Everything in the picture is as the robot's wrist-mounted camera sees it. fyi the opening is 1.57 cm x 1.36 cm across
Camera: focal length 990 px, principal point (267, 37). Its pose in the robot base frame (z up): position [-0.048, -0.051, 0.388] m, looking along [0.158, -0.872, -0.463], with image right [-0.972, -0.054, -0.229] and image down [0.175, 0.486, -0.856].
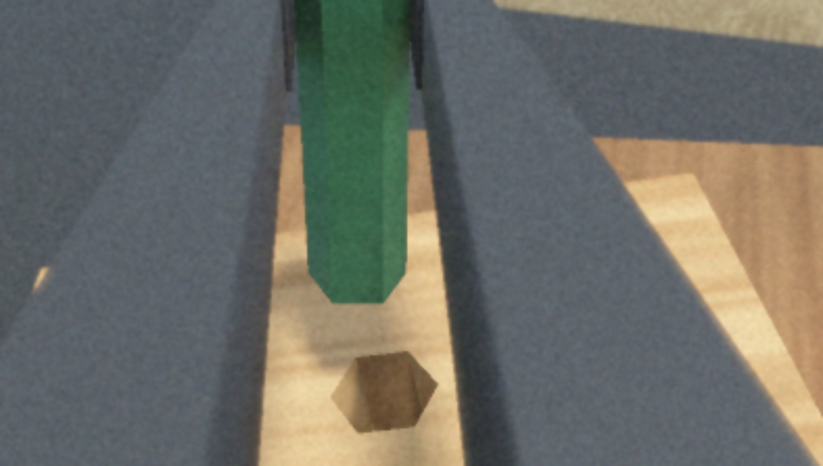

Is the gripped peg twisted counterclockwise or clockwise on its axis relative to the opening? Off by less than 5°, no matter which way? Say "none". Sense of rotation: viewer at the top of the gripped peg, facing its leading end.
none

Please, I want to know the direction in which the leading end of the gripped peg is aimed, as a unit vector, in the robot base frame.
[0.17, -0.01, -0.99]

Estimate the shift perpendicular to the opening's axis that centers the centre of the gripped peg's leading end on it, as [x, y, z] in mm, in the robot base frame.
[-0.2, 4.1, 0.0]

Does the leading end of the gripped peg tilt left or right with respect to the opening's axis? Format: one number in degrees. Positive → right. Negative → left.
-10

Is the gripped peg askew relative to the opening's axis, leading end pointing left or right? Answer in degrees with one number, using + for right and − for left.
-10

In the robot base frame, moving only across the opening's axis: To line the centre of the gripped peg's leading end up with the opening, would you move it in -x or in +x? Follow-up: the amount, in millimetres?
-x, 0.2 mm

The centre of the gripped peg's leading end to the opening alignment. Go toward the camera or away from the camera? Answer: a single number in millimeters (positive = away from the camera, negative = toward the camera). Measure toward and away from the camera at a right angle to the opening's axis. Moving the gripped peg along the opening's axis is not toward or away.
-4.1

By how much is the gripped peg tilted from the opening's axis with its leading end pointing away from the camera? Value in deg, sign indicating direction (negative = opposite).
+2

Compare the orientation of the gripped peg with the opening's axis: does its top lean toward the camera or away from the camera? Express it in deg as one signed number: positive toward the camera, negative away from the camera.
+2

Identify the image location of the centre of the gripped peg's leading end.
(357, 272)

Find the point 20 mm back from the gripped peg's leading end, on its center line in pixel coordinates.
(354, 154)

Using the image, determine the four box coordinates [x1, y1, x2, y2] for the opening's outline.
[333, 351, 435, 432]

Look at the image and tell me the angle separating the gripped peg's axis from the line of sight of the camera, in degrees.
47°

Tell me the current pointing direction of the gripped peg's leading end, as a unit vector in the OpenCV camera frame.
[0.06, 0.87, 0.49]

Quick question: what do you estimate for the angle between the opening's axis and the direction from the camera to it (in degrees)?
42°

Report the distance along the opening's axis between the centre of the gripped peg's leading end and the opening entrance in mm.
18.7 mm

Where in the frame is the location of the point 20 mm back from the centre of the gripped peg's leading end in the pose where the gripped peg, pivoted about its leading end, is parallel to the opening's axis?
(327, 156)

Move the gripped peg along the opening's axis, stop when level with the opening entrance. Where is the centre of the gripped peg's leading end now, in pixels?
(381, 368)
